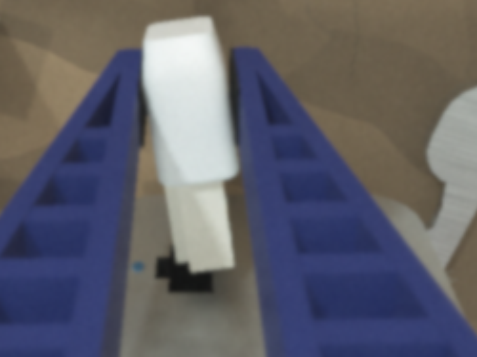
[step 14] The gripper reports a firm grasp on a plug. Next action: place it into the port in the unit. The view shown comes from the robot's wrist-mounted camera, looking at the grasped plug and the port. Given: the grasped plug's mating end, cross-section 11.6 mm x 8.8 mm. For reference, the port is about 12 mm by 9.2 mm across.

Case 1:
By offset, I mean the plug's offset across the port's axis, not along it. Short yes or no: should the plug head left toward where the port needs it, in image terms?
Yes
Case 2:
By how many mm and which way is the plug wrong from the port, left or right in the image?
3.3 mm right
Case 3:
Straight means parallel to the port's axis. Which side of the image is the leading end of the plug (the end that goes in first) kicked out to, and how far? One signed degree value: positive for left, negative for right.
-7°
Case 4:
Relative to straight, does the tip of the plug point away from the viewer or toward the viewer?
toward
